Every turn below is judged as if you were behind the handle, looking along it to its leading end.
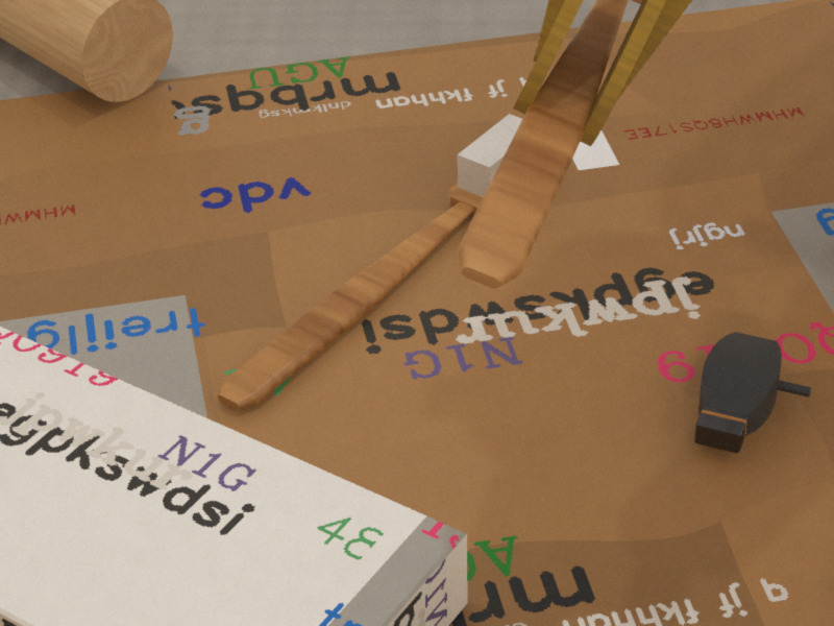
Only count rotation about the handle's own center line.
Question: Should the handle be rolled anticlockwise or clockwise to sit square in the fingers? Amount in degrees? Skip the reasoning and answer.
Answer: Anticlockwise, 6°
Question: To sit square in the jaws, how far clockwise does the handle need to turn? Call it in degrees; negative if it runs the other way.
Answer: -6
